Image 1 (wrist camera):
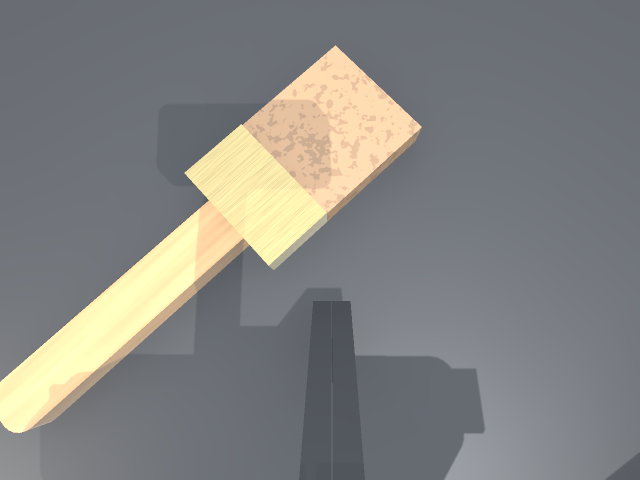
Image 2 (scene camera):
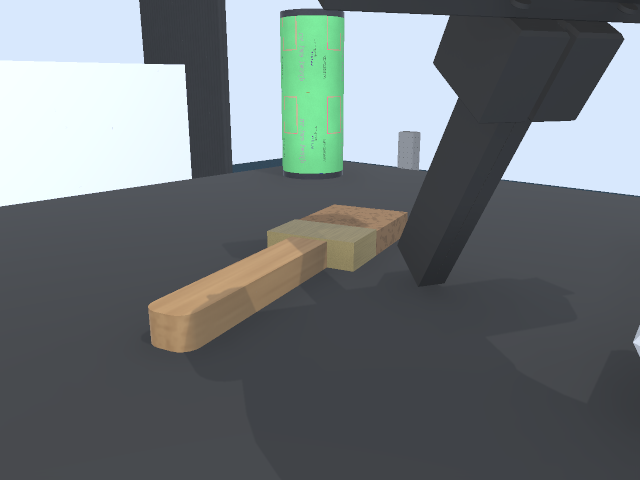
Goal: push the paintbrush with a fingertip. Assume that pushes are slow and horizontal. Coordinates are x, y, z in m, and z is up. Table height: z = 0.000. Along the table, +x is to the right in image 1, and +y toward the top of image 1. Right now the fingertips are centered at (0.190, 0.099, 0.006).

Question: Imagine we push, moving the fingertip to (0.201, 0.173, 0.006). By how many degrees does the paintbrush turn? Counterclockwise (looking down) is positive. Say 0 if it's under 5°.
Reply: 15

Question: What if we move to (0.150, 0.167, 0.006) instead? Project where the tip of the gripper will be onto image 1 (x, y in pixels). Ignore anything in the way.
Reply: (221, 137)

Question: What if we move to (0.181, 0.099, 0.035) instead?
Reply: (301, 330)

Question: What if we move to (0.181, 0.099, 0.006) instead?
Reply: (305, 327)
